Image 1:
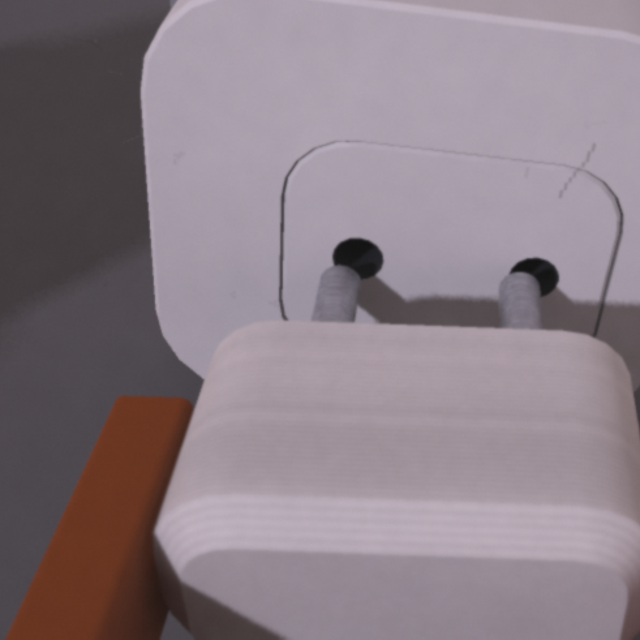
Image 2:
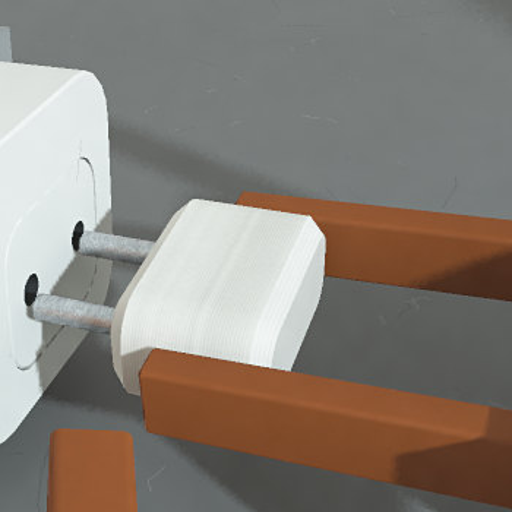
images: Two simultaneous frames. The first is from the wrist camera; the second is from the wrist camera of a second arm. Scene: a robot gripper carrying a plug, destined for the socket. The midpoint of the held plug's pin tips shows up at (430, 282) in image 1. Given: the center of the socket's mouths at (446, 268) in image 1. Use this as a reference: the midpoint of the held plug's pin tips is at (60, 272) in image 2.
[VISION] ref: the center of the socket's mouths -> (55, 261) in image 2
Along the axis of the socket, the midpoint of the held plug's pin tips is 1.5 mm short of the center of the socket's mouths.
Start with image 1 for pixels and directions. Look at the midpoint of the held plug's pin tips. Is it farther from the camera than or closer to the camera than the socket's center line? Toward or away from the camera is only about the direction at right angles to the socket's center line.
Farther

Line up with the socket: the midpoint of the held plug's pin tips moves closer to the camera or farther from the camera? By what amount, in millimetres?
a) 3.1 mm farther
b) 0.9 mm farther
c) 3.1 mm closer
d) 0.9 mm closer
d

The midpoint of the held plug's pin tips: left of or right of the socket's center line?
Left

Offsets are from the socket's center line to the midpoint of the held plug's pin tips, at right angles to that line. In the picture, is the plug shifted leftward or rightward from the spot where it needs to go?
It's shifted leftward.

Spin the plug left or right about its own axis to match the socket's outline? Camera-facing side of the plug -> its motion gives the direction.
Right

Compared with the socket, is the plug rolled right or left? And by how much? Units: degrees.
5° left
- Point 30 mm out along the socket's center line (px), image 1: (434, 479)
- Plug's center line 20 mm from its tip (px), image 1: (420, 414)
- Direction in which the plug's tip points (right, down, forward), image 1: [0.01, -0.59, 0.81]
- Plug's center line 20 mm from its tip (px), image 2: (171, 293)
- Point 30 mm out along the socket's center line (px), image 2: (225, 293)
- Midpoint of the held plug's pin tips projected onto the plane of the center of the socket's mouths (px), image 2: (52, 271)
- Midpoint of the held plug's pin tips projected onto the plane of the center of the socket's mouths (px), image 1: (430, 274)

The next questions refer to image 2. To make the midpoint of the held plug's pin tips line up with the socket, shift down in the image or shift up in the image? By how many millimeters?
1.7 mm up
